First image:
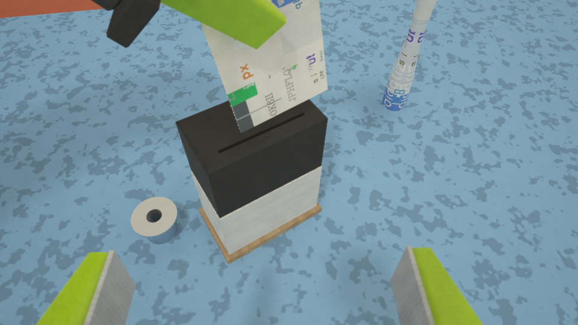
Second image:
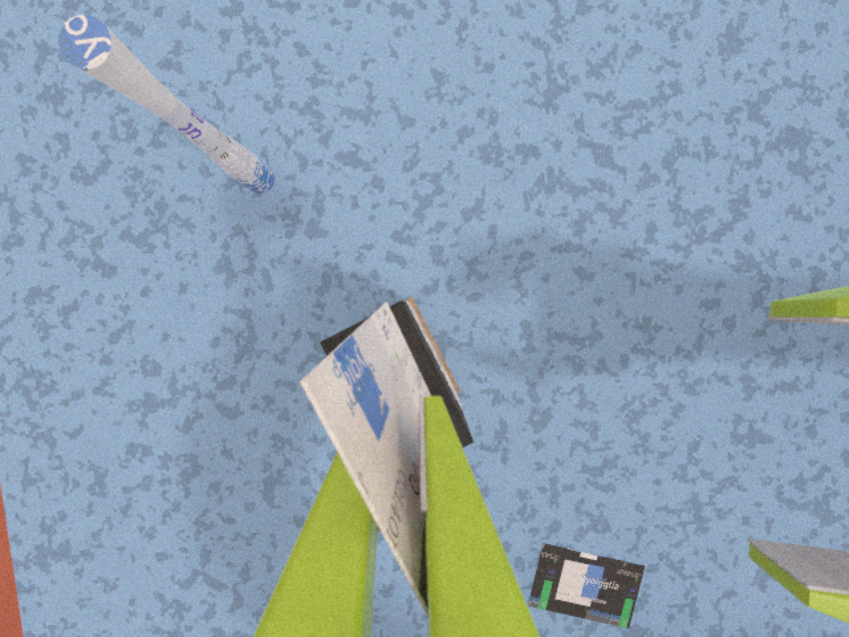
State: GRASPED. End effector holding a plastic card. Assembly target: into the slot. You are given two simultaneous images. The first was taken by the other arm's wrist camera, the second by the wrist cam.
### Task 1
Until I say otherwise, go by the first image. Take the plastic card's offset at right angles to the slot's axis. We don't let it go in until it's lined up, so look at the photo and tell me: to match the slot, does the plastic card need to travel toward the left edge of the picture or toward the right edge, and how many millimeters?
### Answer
Toward the left edge, 12 mm
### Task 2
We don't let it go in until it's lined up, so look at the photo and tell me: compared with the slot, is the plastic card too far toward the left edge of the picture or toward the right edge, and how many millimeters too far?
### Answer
Toward the right edge, 12 mm
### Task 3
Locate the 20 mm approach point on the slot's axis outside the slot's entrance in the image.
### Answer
[261, 105]
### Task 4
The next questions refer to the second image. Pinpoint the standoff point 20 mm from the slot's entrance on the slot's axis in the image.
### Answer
[420, 392]
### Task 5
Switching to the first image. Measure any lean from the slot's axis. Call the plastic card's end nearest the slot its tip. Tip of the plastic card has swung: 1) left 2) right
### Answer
2
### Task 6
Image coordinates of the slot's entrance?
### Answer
[263, 132]
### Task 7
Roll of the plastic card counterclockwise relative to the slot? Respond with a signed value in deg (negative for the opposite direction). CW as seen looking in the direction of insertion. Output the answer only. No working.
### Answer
-3
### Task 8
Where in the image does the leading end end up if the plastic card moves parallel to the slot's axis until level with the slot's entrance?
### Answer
[285, 125]
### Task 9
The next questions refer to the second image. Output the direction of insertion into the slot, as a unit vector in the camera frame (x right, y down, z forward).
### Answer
[0.00, -0.03, 1.00]
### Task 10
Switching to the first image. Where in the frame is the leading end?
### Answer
[285, 110]
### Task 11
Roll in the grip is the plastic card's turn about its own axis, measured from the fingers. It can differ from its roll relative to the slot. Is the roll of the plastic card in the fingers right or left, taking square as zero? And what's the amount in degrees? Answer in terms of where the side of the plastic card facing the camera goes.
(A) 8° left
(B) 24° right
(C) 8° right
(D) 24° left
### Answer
B
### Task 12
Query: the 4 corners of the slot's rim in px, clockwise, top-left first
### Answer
[217, 150], [302, 112], [304, 114], [219, 153]
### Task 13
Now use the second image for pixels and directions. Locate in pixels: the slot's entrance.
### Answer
[421, 381]
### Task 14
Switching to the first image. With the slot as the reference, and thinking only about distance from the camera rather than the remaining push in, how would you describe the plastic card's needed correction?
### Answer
Closer to the camera
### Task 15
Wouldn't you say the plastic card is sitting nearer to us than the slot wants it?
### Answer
No
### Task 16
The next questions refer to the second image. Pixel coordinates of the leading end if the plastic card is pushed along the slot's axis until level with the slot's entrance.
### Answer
[413, 354]
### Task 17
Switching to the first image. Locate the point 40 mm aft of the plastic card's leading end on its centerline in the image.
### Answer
[271, 46]
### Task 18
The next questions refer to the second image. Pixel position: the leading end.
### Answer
[412, 358]
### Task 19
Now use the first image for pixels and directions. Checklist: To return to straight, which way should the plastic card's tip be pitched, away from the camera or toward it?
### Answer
The tip should be pitched 2° away from the camera.
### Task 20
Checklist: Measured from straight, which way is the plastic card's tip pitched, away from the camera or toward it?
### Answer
The tip is pitched 2° toward the camera.
